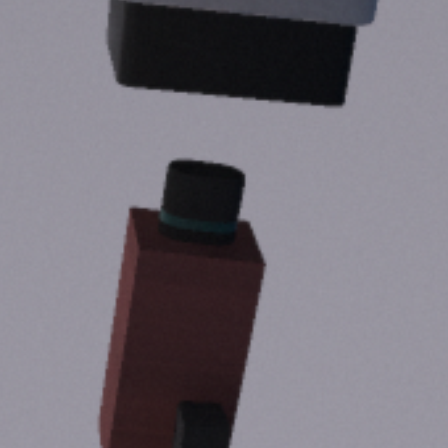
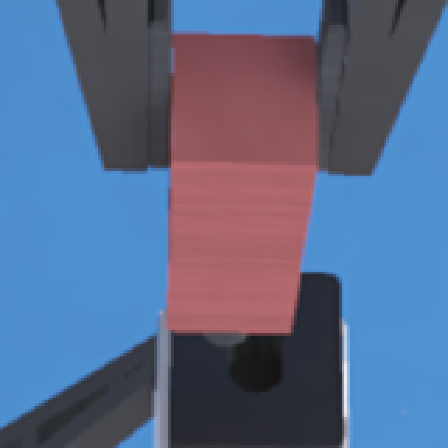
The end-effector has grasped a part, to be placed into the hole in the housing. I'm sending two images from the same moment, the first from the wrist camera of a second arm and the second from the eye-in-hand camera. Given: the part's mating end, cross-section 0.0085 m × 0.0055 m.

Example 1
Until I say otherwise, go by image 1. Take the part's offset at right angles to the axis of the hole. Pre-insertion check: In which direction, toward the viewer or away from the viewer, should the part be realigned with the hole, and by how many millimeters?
Away from the viewer, 4.1 mm
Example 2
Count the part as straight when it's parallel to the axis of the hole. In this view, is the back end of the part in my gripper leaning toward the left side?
Yes
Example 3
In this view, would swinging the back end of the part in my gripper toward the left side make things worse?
Yes
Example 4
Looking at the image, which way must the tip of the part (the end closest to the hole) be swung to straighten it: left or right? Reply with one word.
left
